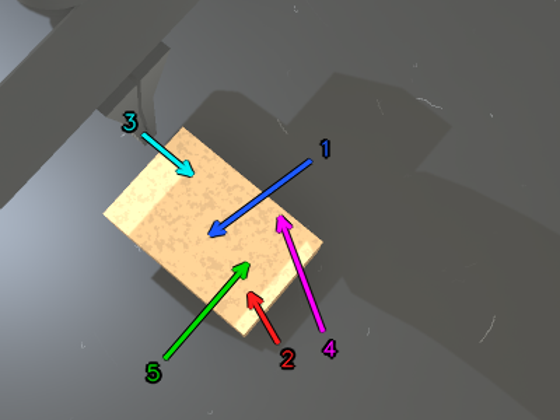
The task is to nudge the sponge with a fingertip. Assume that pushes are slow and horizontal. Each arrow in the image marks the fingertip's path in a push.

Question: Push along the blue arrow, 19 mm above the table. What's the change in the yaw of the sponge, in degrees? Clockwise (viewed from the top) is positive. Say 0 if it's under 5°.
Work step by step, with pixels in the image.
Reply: The push goes from (309, 161) to (211, 234).
In the image, it goes mostly left.
The center of mass is at (214, 233).
The push's line passes through the center of mass.
Pushing left, through the center of mass, slides it with almost no turn.
Answer: 0
